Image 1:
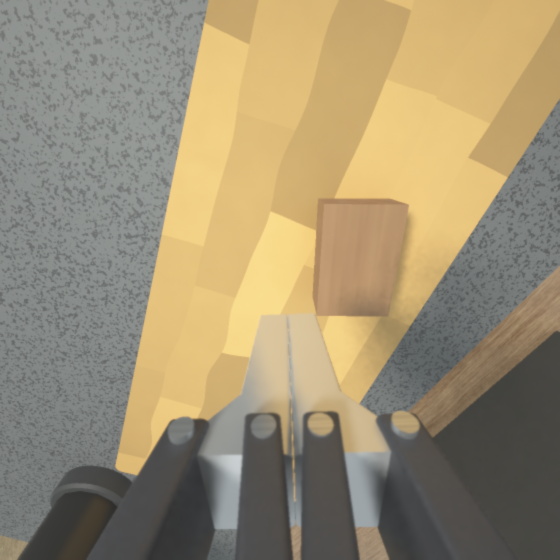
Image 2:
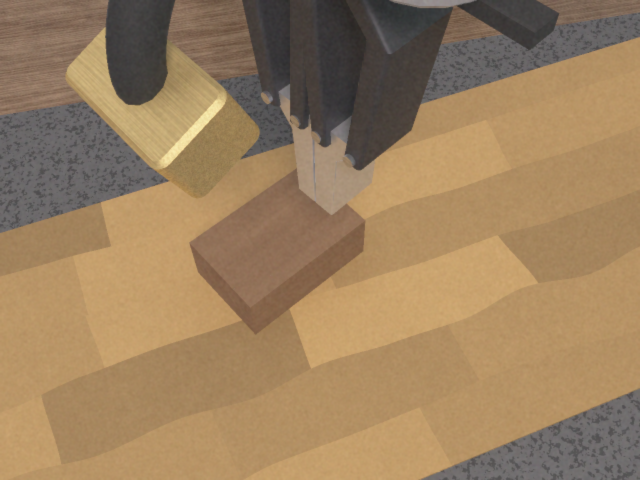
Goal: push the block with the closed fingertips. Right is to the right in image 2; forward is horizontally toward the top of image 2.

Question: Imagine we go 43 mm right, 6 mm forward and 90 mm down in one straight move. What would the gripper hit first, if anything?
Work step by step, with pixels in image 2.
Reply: Path of the gripper's tip: (335, 185) to (419, 283)
Height above the table: 122 mm to 32 mm
Nothing is in the way.
Answer: Nothing
